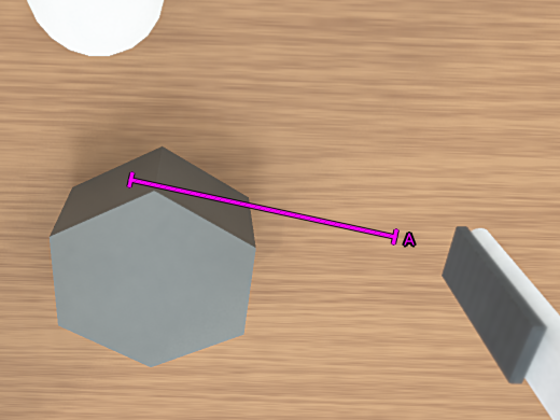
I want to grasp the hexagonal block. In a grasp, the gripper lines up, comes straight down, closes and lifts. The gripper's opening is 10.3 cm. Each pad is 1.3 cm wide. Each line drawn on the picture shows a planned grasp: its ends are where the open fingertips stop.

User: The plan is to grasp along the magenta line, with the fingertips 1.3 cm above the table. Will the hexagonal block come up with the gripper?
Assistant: No
